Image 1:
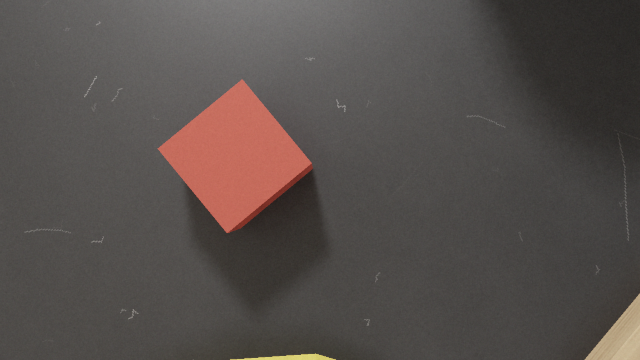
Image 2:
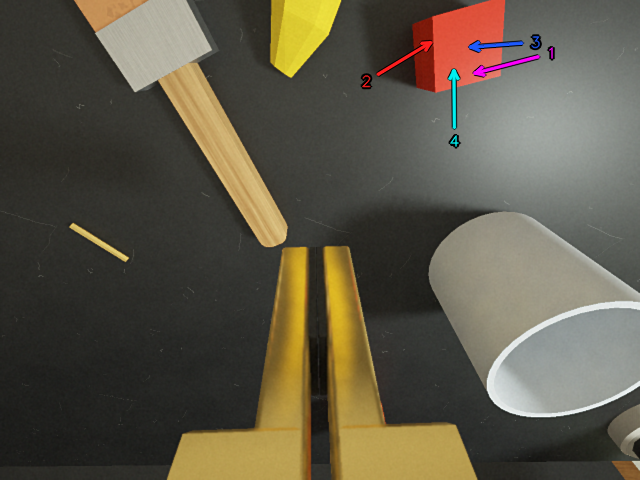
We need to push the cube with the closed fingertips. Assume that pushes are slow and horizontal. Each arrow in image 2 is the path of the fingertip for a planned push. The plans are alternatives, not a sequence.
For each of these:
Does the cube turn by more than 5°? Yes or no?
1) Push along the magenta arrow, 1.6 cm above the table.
Yes
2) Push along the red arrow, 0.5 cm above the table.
Yes
